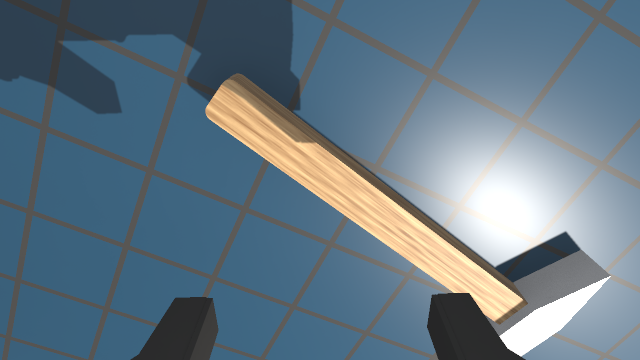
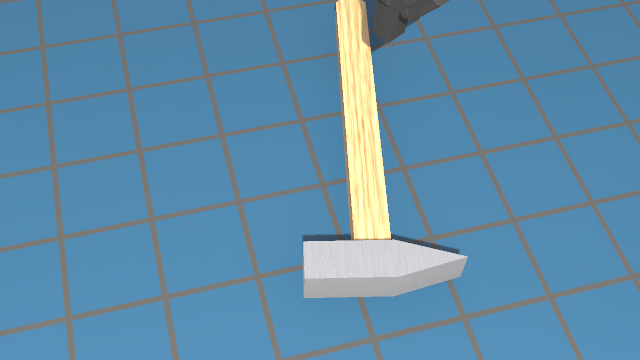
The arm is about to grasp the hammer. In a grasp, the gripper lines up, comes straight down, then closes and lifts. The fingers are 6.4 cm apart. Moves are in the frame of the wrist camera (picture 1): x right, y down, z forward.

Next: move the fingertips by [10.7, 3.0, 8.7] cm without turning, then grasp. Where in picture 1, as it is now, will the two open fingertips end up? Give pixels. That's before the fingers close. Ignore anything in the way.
[459, 308] and [577, 306]

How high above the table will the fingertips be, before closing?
1.4 cm

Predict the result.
It's held firmly, and lifts cleanly.
